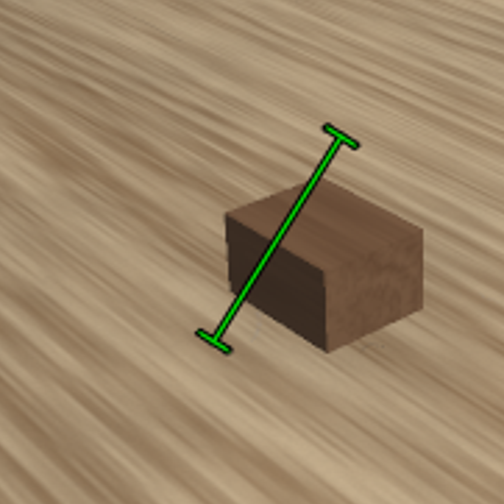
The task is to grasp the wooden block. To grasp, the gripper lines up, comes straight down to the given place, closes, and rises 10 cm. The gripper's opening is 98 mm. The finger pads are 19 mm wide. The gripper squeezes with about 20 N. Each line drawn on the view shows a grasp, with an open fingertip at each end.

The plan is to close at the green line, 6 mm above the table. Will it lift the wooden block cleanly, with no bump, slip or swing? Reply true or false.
false
